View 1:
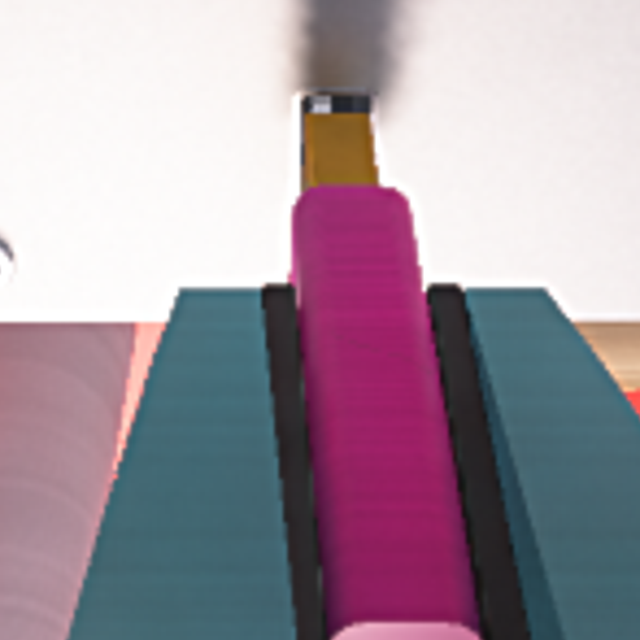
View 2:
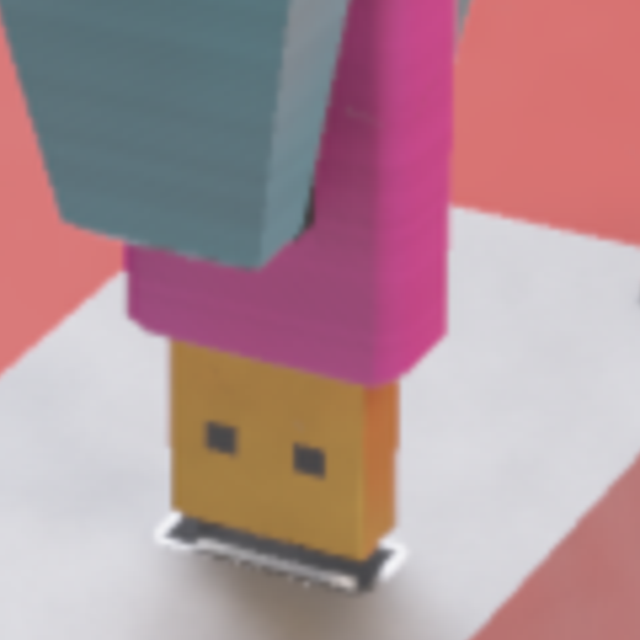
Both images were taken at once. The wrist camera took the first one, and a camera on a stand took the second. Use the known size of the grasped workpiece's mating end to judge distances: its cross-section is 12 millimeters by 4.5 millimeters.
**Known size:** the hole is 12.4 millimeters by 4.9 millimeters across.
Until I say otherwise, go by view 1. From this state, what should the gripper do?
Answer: It's lined up and straight, so slide it straight in.
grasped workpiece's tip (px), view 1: (334, 183)
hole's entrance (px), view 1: (333, 168)
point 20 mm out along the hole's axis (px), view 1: (355, 347)
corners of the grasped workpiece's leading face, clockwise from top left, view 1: (305, 111), (370, 111), (362, 253), (300, 252)
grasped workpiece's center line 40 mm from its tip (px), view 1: (382, 599)
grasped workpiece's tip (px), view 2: (282, 520)
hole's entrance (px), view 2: (279, 544)
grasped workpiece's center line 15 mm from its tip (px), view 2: (284, 281)
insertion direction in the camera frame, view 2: [0.06, 0.87, 0.49]
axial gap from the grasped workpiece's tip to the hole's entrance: 2 mm
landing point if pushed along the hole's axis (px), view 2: (282, 545)
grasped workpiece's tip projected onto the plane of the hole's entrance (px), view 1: (333, 170)
